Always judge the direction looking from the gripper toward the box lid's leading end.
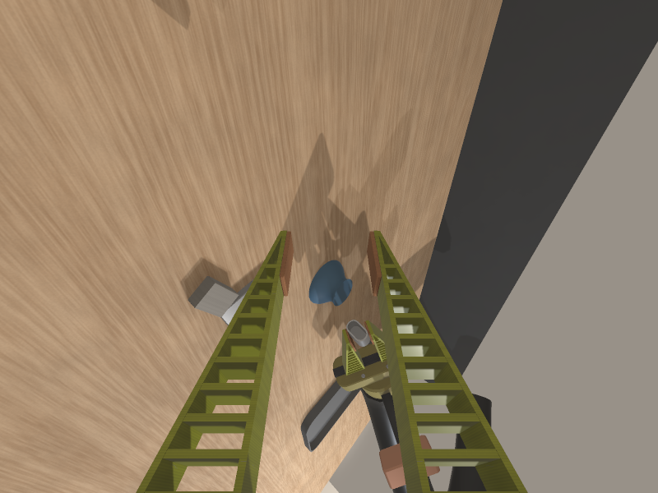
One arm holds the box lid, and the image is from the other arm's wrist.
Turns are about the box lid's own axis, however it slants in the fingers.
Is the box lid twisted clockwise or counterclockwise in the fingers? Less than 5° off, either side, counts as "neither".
clockwise
